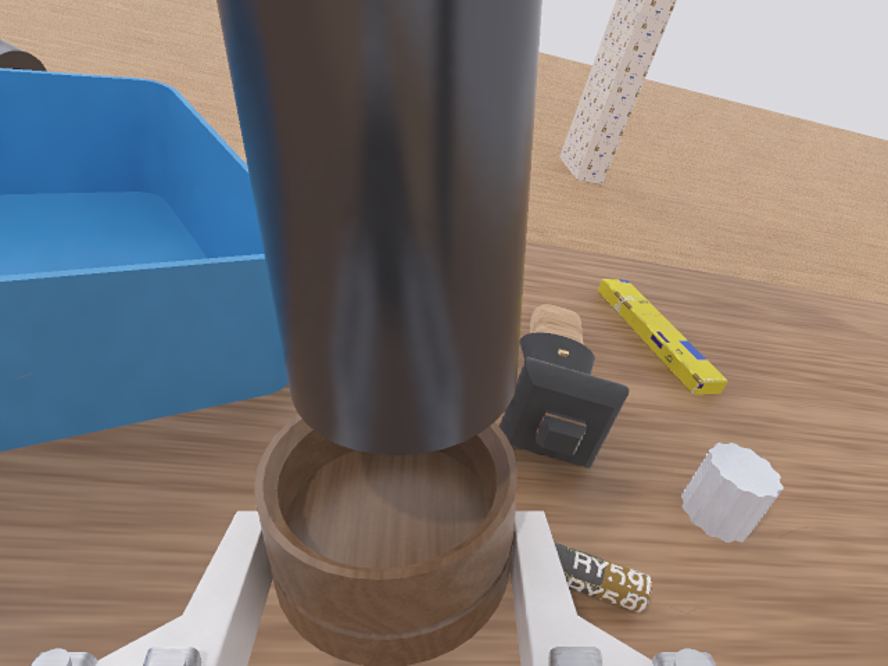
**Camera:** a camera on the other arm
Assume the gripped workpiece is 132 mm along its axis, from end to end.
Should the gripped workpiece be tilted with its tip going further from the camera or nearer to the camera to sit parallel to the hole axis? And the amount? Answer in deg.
nearer, 1 deg

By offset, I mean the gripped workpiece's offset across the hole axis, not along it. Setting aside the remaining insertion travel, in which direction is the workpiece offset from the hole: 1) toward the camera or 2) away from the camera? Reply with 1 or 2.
2

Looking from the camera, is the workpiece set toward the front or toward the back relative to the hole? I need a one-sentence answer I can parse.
It is set toward the back.

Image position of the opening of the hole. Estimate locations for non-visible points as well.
[387, 467]

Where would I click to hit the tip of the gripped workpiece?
[403, 372]

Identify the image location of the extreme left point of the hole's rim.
[276, 475]

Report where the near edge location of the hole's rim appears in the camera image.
[390, 559]

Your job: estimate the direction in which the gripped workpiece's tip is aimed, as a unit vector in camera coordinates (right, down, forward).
[0.01, 0.80, 0.59]

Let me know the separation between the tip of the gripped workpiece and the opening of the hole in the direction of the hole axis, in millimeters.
17.3 mm

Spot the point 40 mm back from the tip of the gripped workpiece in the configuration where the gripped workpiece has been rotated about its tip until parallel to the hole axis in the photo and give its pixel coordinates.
[393, 113]

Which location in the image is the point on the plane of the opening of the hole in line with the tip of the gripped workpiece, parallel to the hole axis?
[407, 453]
